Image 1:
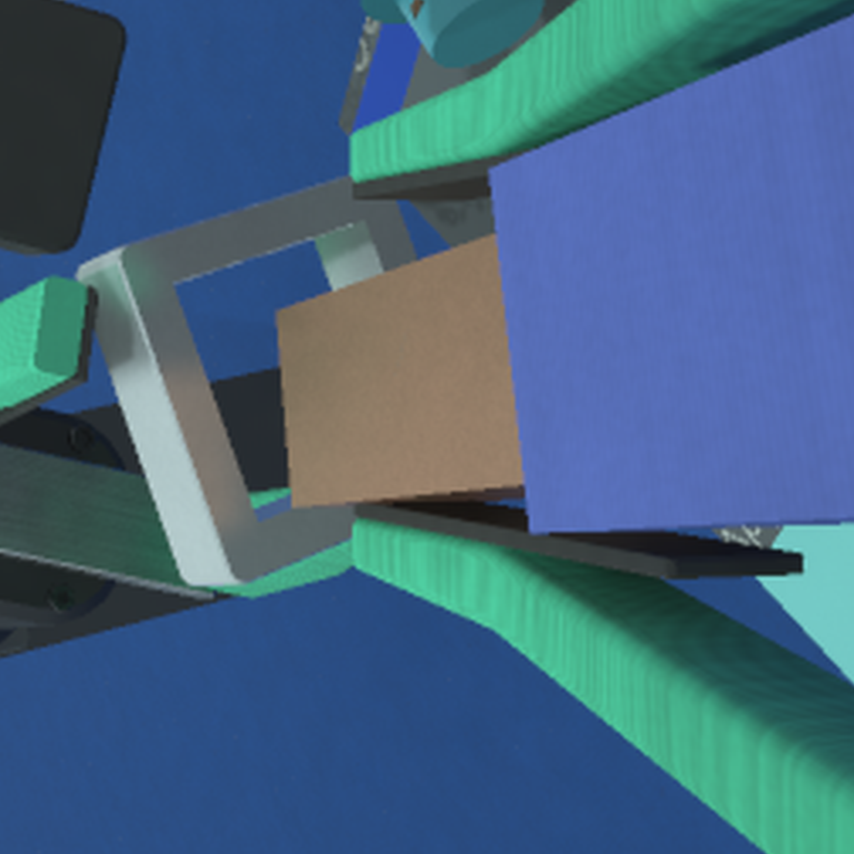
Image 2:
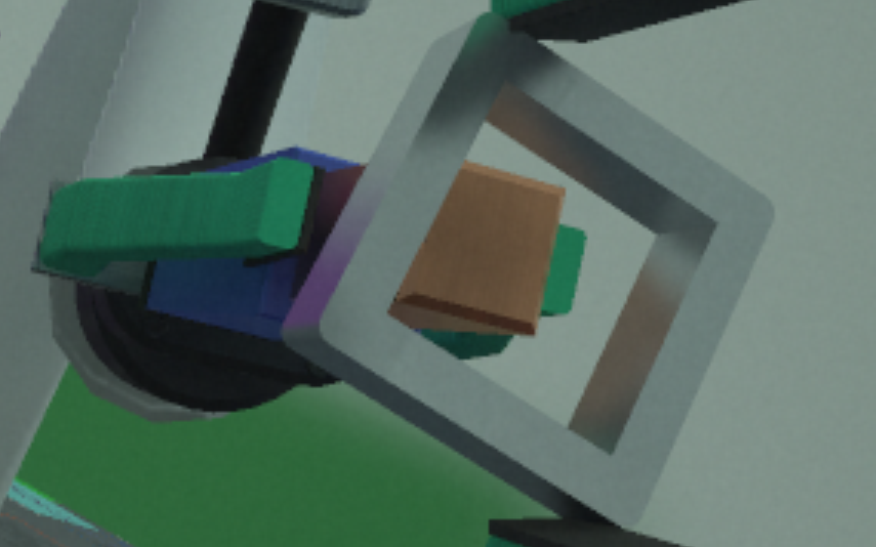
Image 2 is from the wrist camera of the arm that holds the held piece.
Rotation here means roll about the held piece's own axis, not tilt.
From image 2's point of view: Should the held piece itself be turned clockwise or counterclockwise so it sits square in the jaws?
counterclockwise

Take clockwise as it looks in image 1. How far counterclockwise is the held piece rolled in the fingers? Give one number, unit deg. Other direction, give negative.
+31

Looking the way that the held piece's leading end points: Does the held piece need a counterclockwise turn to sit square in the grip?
yes
